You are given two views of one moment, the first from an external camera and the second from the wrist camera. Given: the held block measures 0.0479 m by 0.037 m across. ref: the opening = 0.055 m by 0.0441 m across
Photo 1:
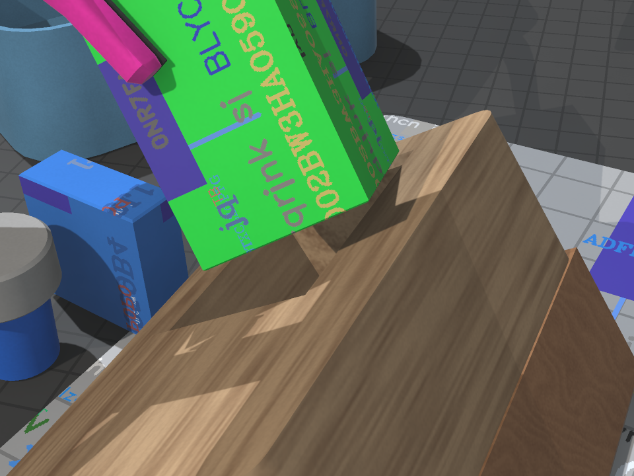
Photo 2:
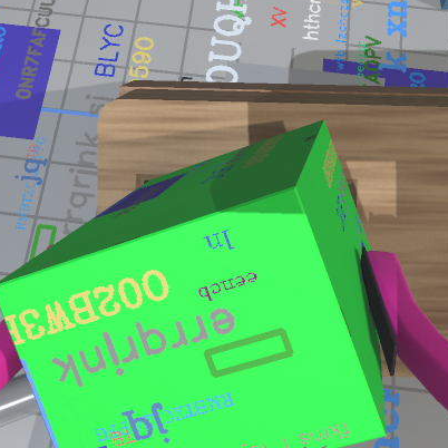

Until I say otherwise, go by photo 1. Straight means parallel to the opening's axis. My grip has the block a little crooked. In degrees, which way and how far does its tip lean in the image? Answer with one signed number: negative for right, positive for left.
6°

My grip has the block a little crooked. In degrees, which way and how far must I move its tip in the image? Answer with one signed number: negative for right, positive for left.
-6°

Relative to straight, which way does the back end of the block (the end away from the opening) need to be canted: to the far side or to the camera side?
Camera side

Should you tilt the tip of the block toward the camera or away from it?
away

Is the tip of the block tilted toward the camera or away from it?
toward

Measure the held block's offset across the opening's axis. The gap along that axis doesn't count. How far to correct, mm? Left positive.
8.7 mm

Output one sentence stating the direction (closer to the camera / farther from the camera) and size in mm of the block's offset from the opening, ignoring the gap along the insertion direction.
The block is 12.5 mm closer to the camera.
